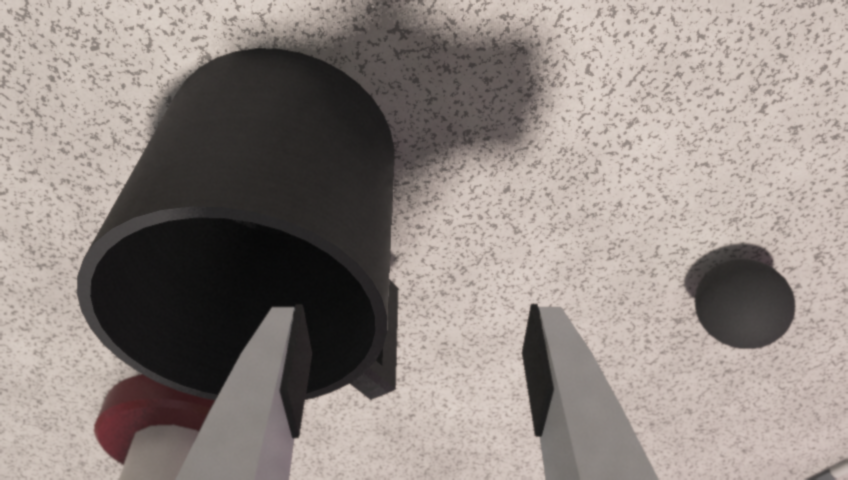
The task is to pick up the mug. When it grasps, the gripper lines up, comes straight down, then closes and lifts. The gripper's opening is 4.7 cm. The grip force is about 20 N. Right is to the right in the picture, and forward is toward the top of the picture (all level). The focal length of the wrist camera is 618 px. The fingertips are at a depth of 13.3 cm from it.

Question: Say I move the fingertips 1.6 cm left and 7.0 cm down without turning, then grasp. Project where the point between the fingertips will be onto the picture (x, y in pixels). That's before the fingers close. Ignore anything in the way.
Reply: [363, 146]

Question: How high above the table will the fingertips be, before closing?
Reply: 4.6 cm

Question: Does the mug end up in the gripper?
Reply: No

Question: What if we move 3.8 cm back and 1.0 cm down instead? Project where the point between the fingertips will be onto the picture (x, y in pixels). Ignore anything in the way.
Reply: [417, 387]

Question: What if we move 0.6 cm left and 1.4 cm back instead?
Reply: [389, 367]

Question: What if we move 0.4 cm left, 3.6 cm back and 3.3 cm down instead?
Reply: [402, 318]
